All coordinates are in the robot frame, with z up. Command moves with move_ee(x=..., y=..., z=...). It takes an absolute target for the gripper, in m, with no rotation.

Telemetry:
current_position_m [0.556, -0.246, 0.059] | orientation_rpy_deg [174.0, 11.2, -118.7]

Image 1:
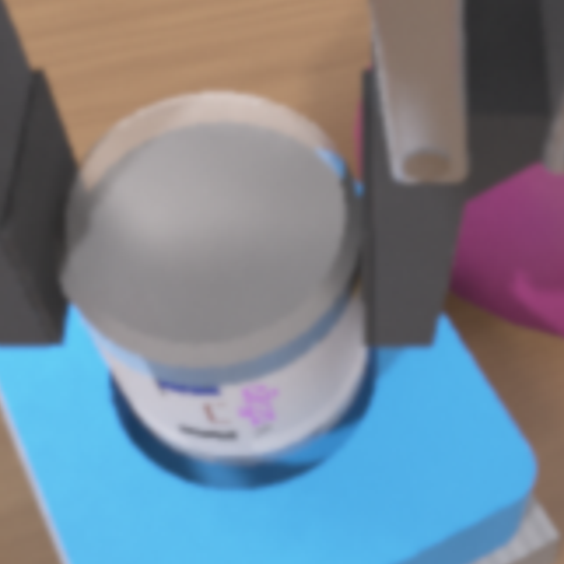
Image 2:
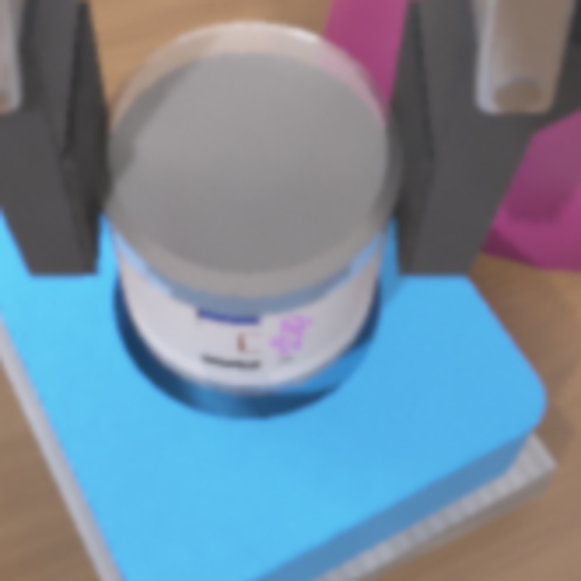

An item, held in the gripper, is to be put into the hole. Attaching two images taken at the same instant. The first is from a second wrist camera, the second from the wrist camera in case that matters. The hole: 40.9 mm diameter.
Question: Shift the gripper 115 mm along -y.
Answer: move_ee(x=0.556, y=-0.361, z=0.059)
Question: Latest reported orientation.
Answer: [174.0, 11.2, -118.7]
